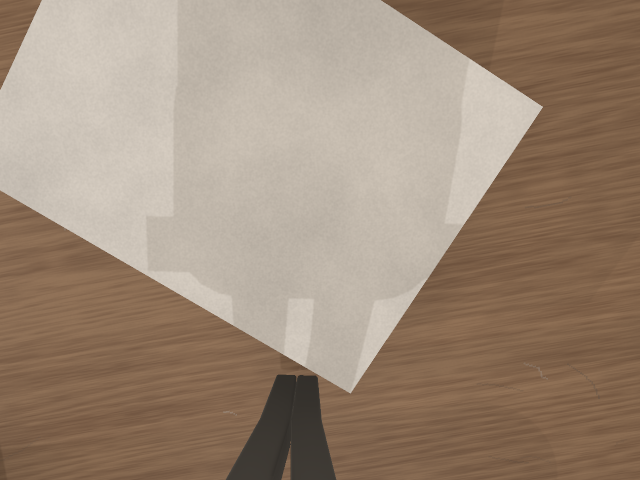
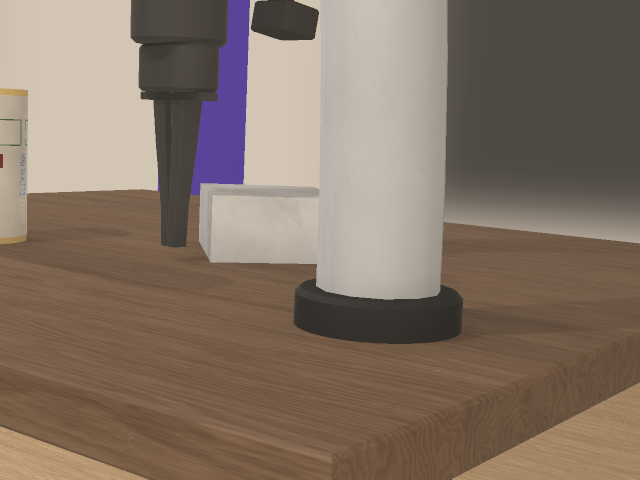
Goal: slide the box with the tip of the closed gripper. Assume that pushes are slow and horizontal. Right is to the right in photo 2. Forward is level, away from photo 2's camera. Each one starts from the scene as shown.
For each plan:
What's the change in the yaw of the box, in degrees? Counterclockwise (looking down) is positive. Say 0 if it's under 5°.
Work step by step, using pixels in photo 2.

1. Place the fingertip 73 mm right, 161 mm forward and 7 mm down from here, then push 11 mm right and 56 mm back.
Center of mass: [266, 221]
Path: [279, 234] to [289, 242]
Looking along the push, its line passes 25 mm left of the center of mass.
Pushing on the left turns it clockwise.
Answer: -16

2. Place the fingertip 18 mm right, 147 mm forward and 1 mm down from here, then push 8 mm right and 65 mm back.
Center of mass: [266, 221]
Path: [218, 227] to [219, 235]
Looking along the push, its line passes 37 mm right of the center of mass.
Pushing on the right turns it counterclockwise.
Answer: 25

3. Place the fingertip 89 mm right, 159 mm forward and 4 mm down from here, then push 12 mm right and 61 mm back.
Center of mass: [266, 221]
Path: [297, 233] to [309, 241]
Looking along the push, its line passes 40 mm left of the center of mass.
Pushing on the left turns it clockwise.
Answer: -25

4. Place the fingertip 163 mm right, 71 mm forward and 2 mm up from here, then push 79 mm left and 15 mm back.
Center of mass: [266, 221]
Path: [386, 241] to [288, 239]
Looking along the push, its line passes 19 mm left of the center of mass.
Pushing on the left turns it clockwise.
Answer: -13

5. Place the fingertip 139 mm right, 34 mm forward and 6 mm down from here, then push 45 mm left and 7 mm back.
Center of mass: [266, 221]
Path: [359, 256] to [300, 255]
Looking along the push, its line passes 50 mm left of the center of mass.
Pushing on the left turns it clockwise.
Answer: -21
